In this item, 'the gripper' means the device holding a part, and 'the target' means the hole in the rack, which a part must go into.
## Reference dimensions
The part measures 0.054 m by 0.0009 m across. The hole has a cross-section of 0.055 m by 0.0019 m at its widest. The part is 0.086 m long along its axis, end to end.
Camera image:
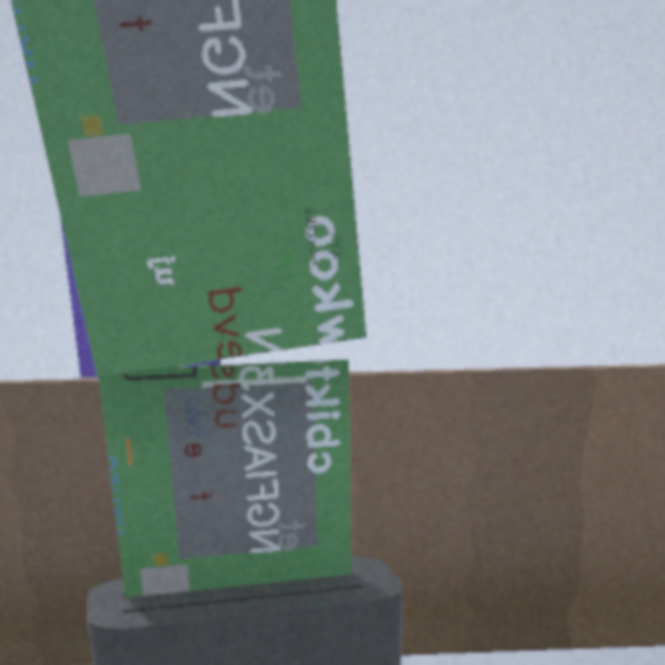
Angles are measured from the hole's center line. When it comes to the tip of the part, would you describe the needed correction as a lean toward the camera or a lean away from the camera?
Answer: Toward
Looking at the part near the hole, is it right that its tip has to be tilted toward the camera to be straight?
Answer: Yes
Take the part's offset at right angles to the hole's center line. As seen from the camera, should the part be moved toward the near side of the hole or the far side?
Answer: far
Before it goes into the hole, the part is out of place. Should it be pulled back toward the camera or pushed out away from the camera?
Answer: Pushed out
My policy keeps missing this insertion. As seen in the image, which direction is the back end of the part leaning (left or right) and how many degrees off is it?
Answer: Left, 6 degrees
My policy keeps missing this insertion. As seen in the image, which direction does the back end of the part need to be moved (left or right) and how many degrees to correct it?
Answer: Right, 6 degrees
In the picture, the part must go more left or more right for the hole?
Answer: More left
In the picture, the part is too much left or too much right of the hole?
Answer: Too much right
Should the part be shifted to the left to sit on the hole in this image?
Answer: Yes
